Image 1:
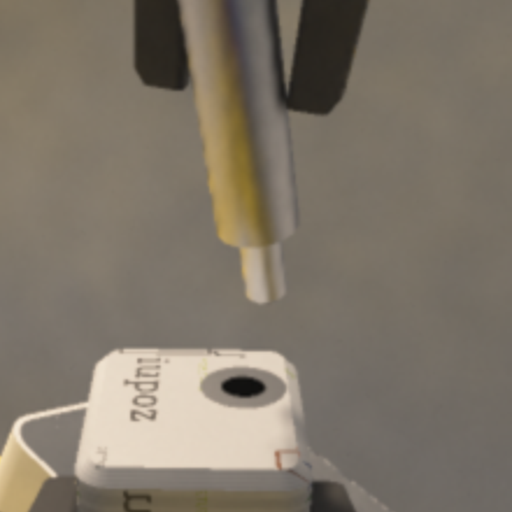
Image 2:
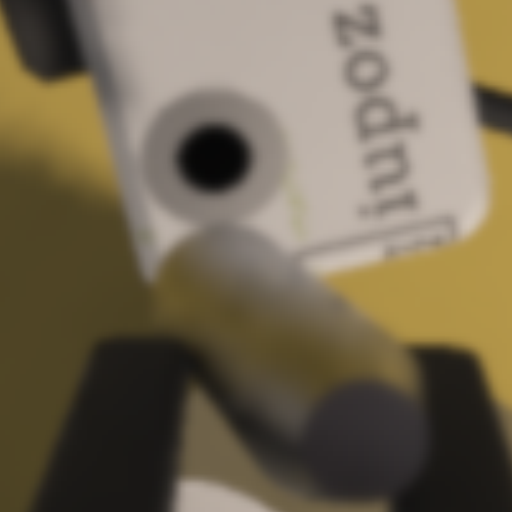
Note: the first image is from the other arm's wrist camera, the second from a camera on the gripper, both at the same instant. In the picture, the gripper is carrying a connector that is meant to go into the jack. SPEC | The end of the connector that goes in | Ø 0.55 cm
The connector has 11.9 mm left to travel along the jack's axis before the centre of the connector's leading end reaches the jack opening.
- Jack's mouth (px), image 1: [243, 387]
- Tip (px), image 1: [267, 295]
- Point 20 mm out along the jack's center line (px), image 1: [249, 246]
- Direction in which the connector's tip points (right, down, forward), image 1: [0.18, 0.72, 0.67]
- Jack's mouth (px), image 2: [214, 158]
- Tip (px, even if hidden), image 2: [197, 270]
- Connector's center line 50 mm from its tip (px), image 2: [357, 434]
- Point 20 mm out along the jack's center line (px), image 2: [231, 264]
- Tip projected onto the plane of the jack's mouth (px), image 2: [189, 207]
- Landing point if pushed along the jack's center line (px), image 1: [262, 375]
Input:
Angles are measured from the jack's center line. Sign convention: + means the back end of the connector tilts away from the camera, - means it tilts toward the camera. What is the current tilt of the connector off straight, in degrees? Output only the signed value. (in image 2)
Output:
-13.5
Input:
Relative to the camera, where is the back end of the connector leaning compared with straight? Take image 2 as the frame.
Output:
Toward the camera
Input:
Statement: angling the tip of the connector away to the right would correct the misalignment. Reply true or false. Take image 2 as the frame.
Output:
true
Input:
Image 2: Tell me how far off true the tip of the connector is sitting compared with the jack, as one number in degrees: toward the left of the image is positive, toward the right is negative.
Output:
8.5°
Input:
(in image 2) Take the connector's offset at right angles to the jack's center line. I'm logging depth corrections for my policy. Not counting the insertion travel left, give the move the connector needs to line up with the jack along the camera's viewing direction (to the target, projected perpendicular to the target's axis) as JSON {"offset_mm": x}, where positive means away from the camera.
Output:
{"offset_mm": -4}
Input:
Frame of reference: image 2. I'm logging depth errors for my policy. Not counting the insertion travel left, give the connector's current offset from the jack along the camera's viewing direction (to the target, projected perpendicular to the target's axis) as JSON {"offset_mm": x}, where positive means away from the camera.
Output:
{"offset_mm": 4}
